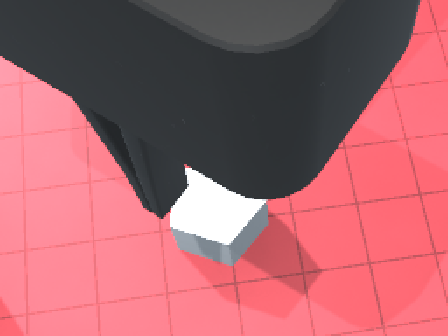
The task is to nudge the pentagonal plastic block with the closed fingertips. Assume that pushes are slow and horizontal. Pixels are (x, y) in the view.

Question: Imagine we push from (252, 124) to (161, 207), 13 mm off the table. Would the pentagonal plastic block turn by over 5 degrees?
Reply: Yes
